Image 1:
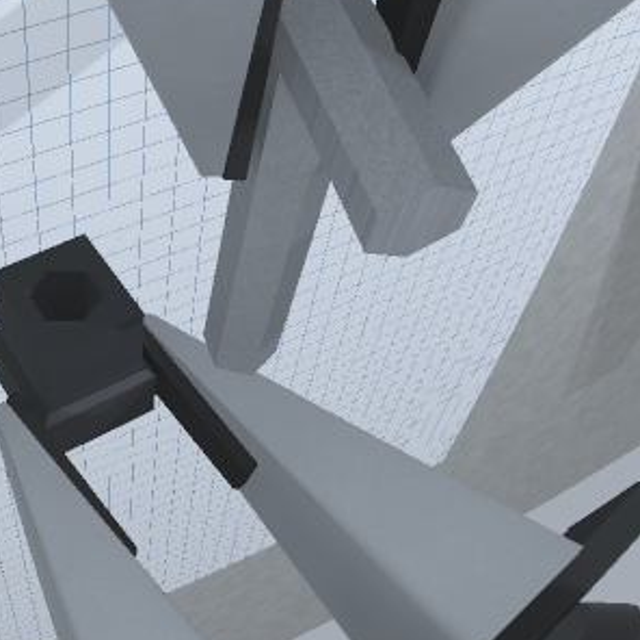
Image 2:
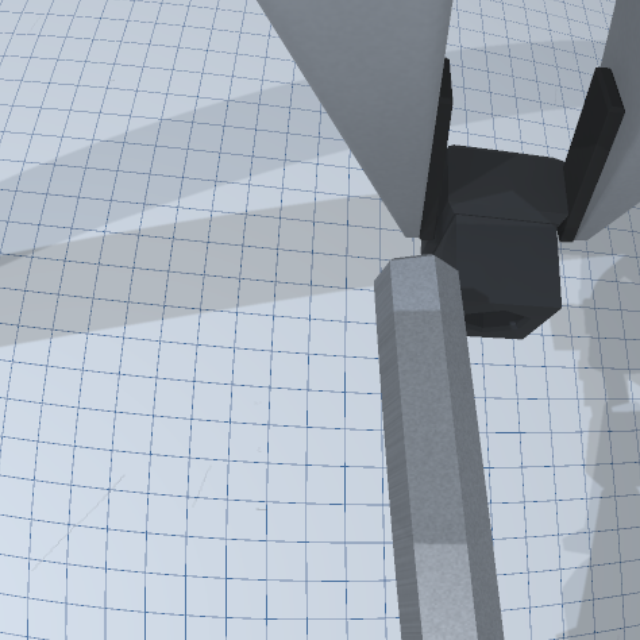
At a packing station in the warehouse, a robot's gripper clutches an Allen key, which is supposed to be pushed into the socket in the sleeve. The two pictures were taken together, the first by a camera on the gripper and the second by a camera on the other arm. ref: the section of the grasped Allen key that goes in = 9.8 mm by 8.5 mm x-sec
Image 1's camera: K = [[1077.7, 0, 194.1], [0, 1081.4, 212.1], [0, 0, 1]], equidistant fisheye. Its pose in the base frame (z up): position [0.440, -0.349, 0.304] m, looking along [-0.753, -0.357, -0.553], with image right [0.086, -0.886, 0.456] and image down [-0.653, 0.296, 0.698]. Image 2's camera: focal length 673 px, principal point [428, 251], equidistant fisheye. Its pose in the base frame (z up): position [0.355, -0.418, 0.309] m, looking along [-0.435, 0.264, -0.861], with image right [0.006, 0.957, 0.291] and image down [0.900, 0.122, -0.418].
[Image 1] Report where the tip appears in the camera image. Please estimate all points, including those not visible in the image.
[239, 345]
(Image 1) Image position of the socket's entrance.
[65, 292]
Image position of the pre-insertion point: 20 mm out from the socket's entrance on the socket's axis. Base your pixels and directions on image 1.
[61, 188]
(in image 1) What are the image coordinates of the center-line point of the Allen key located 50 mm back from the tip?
[301, 98]
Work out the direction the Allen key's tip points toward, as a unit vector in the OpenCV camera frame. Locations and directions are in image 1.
[-0.08, 0.56, 0.83]
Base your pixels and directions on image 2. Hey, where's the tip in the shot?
[415, 271]
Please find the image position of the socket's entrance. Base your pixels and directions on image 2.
[492, 322]
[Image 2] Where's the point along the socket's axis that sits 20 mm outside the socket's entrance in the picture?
[495, 458]
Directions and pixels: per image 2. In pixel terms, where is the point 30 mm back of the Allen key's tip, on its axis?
[441, 536]
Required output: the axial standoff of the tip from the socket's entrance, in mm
0.8 mm
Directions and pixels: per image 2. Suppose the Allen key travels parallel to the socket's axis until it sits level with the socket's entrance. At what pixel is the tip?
[415, 265]
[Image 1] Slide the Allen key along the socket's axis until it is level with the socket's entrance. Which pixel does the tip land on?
[238, 348]
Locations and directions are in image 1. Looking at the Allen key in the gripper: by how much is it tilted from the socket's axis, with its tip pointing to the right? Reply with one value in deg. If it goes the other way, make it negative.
-1
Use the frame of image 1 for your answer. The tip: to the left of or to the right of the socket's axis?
Right
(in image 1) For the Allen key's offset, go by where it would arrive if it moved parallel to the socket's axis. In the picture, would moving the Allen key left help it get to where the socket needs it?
Yes
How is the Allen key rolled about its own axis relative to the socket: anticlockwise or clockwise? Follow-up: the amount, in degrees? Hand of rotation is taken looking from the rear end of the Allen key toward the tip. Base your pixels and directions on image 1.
Clockwise, 14°
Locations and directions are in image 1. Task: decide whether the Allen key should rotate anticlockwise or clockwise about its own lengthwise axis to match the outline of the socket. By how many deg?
Anticlockwise, 14°
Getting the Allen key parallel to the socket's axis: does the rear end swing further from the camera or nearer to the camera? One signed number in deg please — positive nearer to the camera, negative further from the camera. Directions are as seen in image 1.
-10
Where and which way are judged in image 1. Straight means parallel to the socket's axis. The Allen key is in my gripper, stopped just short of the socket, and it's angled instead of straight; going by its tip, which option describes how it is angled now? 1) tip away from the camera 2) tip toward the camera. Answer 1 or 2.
1
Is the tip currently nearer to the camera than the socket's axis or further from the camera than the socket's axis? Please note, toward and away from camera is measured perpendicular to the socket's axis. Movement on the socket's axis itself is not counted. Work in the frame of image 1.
Nearer
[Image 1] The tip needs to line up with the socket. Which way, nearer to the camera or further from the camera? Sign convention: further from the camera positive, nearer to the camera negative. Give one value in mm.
+7.9
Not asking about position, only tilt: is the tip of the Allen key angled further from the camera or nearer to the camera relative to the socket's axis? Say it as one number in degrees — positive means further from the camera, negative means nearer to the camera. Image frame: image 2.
+7
